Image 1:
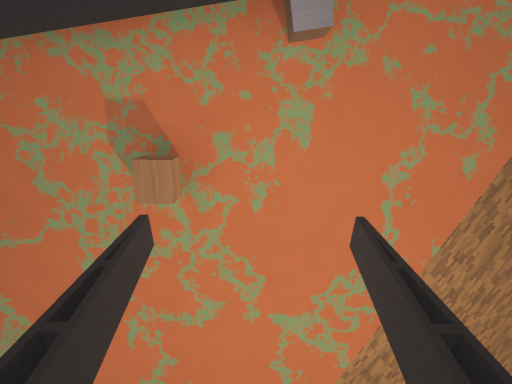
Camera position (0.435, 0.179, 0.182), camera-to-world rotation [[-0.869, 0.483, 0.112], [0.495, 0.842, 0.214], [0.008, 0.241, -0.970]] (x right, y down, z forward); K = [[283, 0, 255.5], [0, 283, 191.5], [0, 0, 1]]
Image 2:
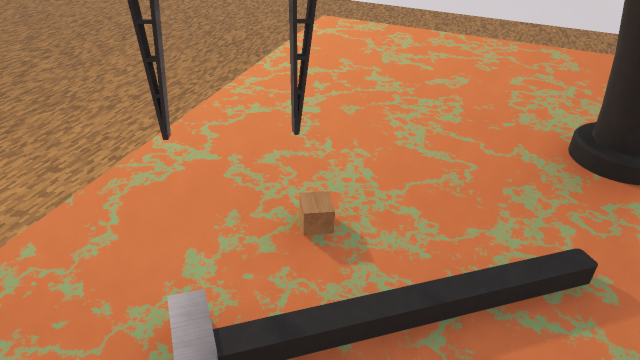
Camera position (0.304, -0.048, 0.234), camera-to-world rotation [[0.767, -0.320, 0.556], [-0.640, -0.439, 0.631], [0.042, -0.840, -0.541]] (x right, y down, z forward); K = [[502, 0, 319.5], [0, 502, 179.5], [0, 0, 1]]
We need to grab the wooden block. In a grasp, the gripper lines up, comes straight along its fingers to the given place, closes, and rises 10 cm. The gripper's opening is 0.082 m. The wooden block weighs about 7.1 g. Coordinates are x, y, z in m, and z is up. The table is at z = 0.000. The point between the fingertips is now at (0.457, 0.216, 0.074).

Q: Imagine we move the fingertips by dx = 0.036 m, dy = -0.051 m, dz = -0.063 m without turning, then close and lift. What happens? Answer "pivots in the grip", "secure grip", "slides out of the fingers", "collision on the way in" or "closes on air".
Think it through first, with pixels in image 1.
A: Open fingertips: (89, 148) and (226, 150)
Their height above the table: 0.011 m
Way in: clear.
The fingers overlap it by 0.012 m from their tips.
Width at the pads: 0.022 m
Once gripped, the pads press on it head-on.
Weight: about 7.1 g
Center of mass: (158, 178)
The pads can hold that.
Answer: secure grip
